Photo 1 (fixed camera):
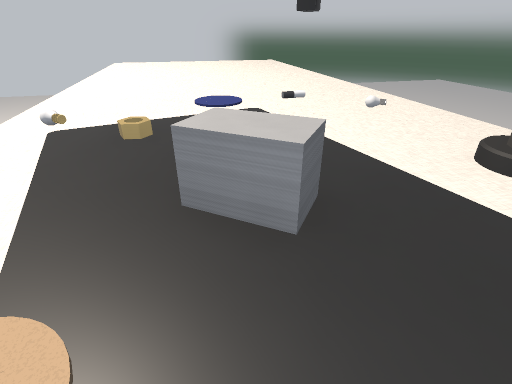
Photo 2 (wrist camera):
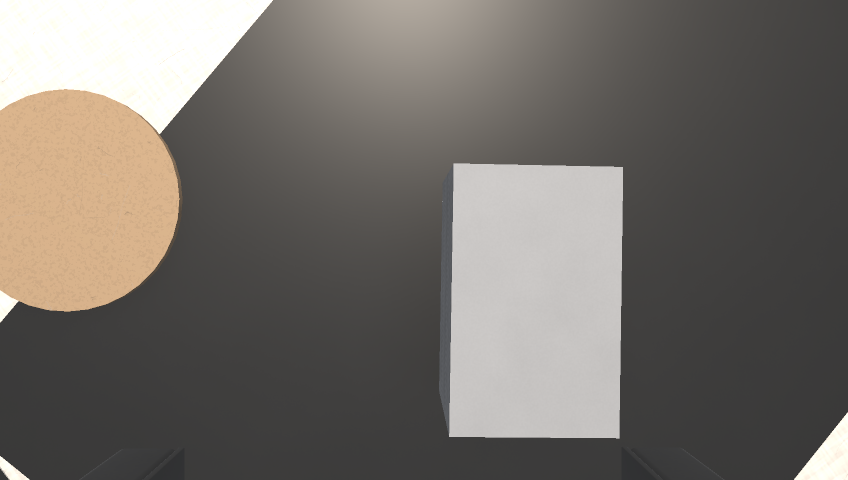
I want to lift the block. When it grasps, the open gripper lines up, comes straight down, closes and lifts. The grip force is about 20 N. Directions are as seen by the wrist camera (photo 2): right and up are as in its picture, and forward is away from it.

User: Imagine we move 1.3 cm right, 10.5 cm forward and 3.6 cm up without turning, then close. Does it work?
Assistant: No.

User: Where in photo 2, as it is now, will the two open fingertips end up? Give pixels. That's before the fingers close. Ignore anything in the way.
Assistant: [316, 285] and [568, 286]

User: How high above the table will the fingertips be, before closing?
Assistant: 3.3 cm
